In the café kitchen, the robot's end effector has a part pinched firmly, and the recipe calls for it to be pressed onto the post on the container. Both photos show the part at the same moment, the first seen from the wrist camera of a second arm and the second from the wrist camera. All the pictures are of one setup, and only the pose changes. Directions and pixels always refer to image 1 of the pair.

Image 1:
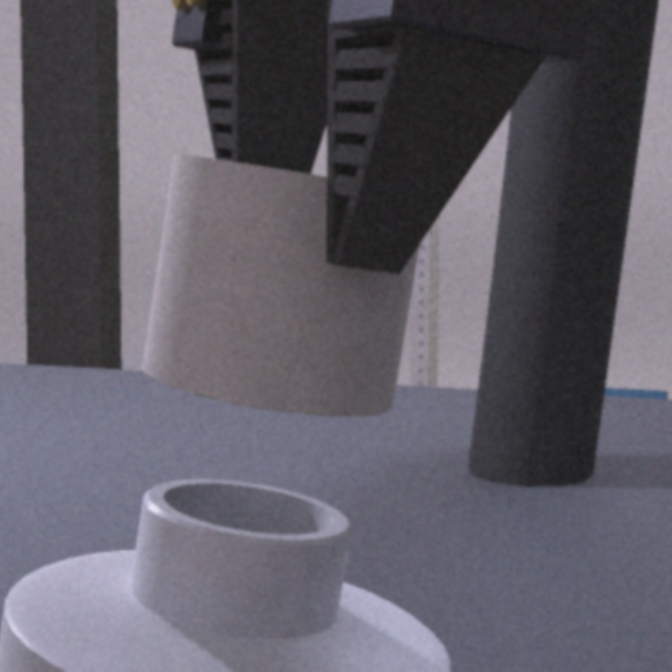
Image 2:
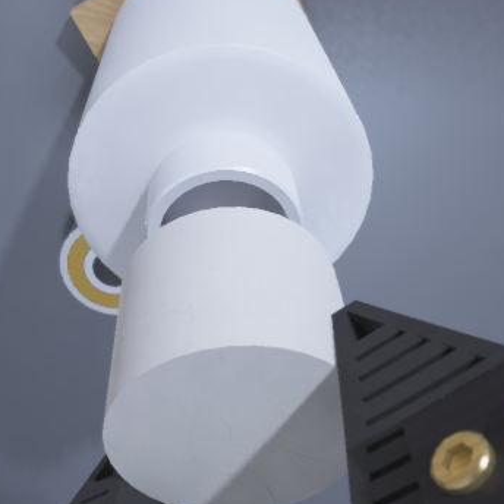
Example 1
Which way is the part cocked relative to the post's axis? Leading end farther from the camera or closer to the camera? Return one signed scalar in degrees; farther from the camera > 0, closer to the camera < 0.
0

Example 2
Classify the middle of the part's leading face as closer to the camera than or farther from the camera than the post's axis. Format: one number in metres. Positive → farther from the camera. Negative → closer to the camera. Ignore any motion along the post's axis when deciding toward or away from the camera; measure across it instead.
0.0000

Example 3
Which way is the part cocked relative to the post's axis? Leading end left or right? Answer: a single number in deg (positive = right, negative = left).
0
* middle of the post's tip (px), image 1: [248, 507]

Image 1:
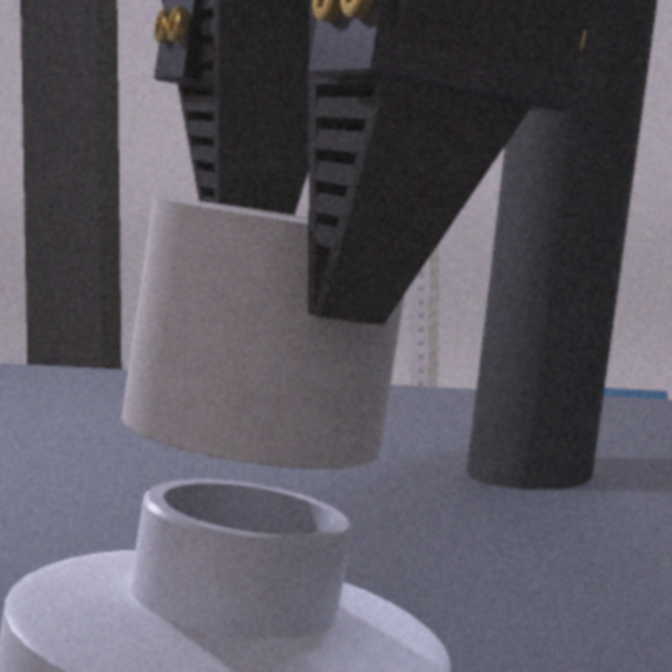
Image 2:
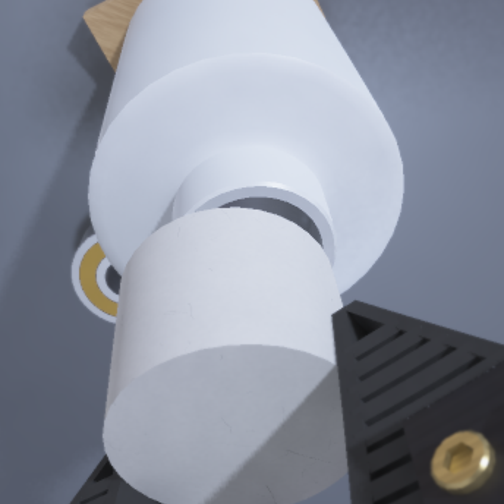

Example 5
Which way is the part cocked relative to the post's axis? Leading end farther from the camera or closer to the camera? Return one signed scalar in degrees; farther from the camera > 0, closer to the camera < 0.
-1

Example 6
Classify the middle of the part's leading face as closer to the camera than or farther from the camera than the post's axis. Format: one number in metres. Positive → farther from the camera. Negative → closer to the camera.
-0.0053

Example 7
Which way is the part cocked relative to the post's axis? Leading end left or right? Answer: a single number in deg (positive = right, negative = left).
0
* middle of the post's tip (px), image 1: [248, 507]

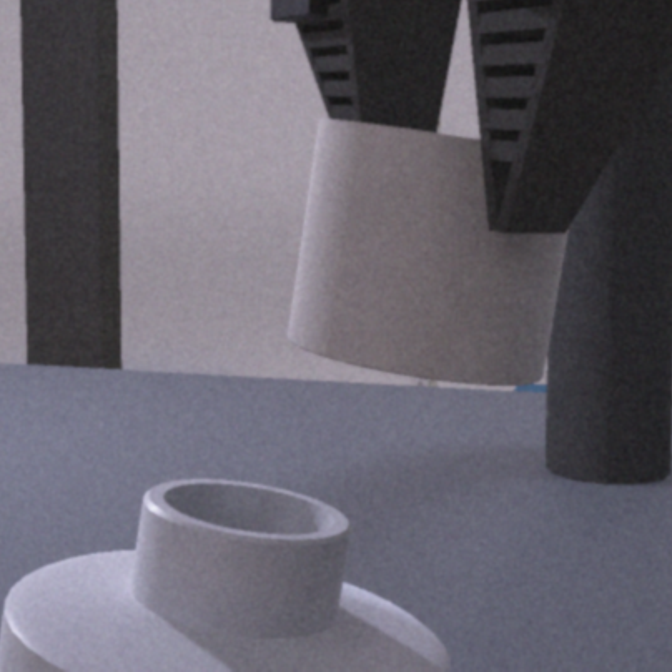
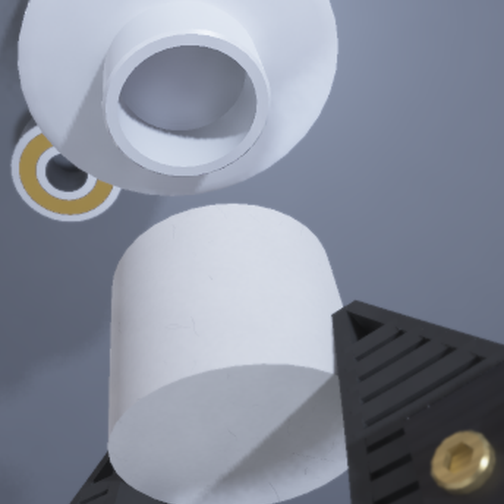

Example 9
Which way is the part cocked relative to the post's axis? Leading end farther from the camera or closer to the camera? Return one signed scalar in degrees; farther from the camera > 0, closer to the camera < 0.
1

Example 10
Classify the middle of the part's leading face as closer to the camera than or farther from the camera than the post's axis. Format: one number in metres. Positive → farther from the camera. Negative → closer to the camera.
-0.0019

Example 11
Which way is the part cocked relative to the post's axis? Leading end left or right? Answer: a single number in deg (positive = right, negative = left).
1
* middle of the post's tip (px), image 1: [248, 507]

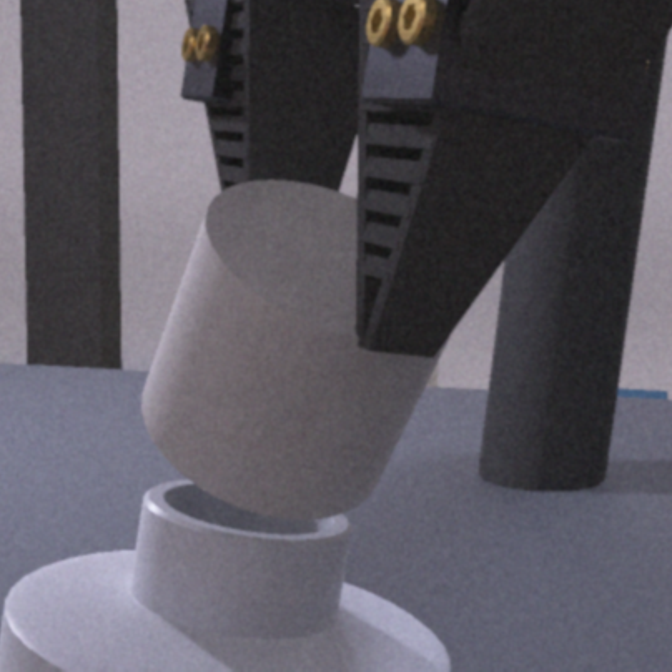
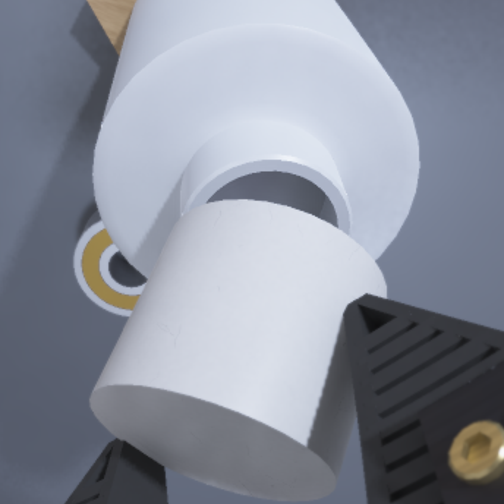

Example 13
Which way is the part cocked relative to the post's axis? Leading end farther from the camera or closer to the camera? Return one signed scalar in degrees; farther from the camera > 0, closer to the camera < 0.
27

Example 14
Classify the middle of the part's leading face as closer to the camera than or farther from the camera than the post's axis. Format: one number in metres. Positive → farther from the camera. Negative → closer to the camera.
0.0003

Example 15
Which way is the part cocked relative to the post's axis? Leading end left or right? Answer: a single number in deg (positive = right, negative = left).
-11
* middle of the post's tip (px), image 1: [248, 507]

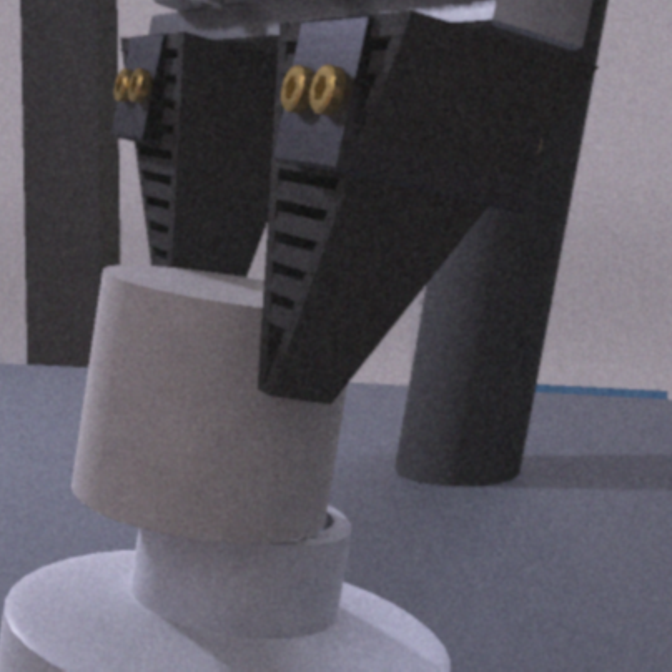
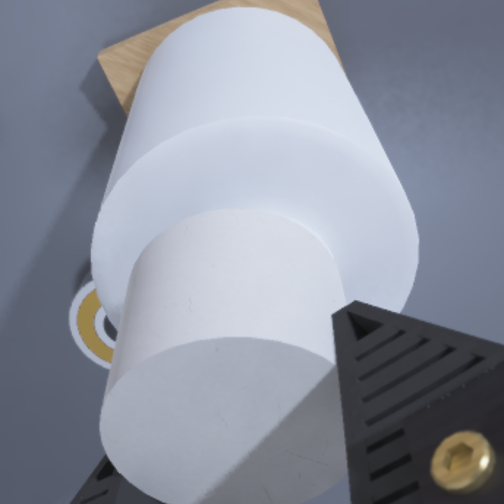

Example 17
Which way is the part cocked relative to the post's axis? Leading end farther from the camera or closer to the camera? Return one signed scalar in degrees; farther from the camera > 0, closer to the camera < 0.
1

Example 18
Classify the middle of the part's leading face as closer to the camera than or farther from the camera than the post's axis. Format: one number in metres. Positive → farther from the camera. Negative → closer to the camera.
-0.0027

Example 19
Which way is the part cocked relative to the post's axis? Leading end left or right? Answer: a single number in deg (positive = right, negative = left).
0
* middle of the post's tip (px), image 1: [248, 507]

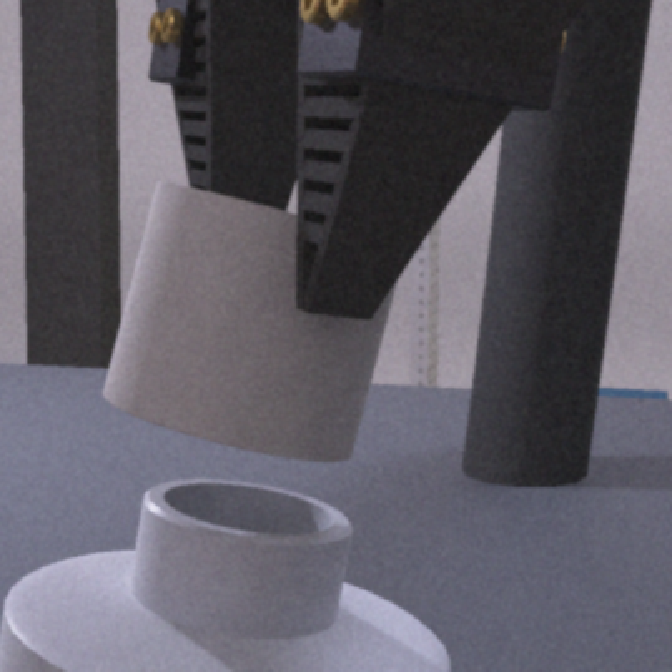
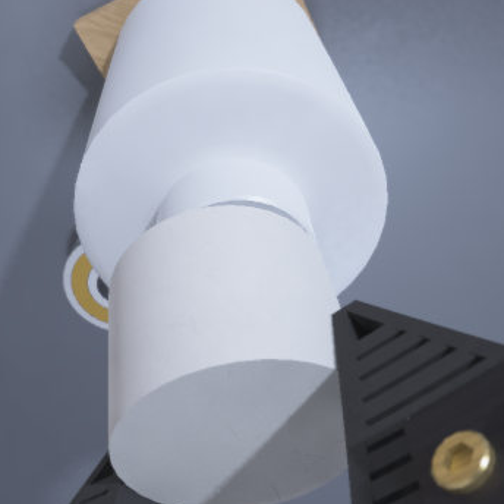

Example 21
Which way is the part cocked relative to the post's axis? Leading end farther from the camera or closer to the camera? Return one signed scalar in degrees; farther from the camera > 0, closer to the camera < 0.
-3

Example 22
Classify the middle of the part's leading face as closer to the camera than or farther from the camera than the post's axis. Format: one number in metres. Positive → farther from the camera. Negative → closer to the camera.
-0.0023

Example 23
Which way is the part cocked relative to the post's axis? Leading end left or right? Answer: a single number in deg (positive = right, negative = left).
-6
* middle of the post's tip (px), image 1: [248, 507]
